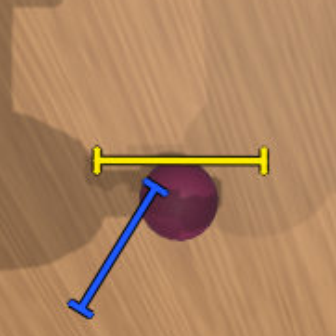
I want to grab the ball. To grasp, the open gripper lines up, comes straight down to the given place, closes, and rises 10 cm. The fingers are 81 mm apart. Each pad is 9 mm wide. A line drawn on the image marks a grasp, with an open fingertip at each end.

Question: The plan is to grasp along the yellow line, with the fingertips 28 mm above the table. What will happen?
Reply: A finger catches its edge, and pushes it aside.
